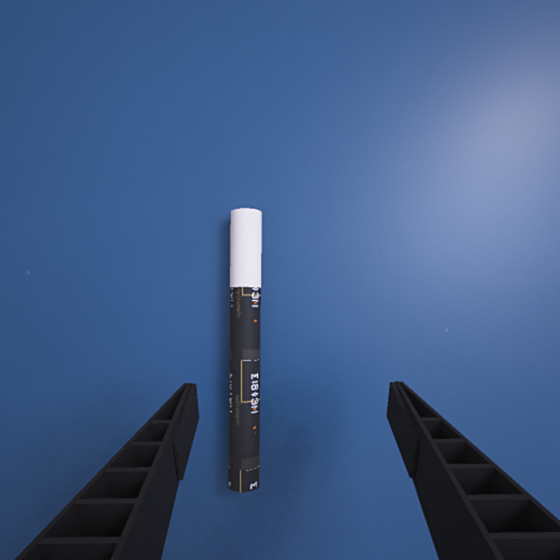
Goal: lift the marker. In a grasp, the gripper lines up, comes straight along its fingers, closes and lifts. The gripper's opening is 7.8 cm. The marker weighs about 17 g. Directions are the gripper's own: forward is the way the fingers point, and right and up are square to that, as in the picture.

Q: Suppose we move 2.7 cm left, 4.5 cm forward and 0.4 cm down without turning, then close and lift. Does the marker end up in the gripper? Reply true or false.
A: true

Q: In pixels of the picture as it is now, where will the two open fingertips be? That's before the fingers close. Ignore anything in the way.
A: [162, 352] and [313, 351]

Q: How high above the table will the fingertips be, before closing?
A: 0.8 cm

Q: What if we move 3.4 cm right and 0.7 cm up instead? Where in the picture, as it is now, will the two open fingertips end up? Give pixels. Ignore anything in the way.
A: [279, 385] and [472, 383]

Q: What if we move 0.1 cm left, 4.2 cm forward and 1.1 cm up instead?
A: [209, 329] and [366, 327]
